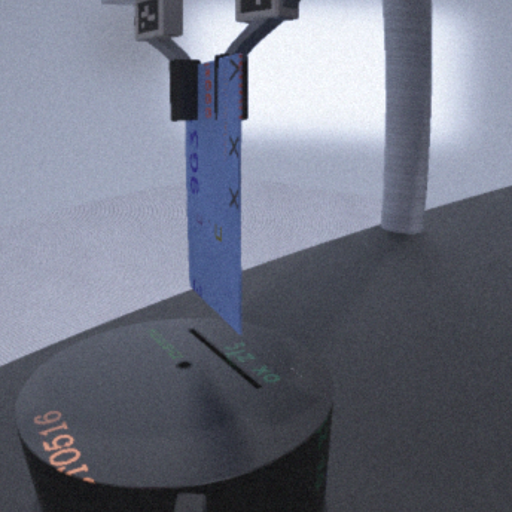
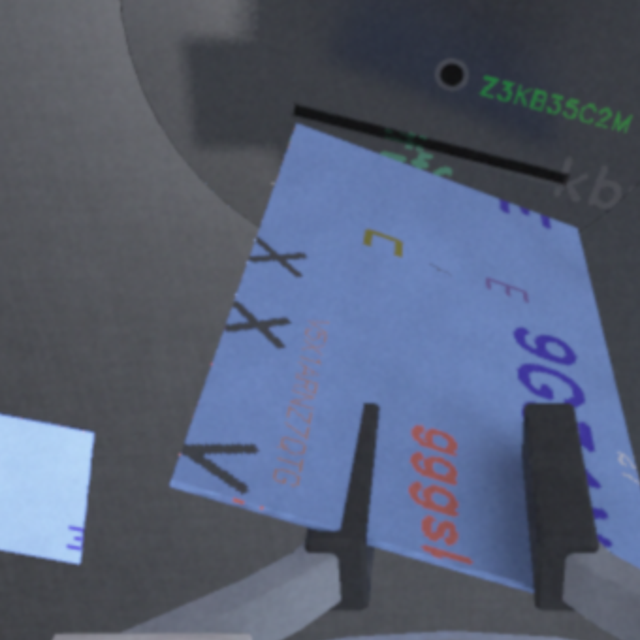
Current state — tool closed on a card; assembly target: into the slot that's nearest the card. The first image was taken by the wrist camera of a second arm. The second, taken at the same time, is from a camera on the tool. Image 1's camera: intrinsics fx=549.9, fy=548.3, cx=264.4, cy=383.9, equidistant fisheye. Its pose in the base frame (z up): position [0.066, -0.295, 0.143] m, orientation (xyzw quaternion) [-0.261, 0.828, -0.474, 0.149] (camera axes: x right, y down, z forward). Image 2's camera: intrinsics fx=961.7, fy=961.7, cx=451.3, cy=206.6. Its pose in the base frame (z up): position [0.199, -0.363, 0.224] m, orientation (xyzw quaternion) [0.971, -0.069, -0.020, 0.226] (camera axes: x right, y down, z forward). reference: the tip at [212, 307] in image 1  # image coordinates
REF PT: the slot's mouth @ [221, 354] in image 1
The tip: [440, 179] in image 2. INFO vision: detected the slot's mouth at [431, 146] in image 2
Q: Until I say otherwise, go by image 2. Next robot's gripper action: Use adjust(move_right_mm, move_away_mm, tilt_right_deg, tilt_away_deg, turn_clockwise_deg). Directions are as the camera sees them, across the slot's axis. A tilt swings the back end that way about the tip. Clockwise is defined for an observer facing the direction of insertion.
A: adjust(-2.0, 1.8, -1, -2, -7)
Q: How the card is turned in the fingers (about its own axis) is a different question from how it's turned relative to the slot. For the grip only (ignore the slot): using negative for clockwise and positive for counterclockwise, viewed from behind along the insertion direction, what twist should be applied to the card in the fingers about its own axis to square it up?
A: 23°
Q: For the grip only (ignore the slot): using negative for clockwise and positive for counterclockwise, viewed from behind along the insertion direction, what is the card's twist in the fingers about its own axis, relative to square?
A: -23°
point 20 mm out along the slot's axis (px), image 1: [219, 305]
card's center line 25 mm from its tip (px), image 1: [210, 239]
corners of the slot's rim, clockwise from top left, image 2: [294, 105], [566, 175], [562, 185], [292, 116]
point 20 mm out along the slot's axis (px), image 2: [428, 189]
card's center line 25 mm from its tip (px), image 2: [439, 250]
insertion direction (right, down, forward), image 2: [0.01, -0.44, 0.90]
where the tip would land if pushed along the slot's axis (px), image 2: [441, 138]
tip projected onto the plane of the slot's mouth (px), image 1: [214, 354]
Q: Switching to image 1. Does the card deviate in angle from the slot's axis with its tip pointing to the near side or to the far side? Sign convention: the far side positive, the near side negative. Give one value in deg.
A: -2
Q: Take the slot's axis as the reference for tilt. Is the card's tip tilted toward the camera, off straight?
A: Yes.
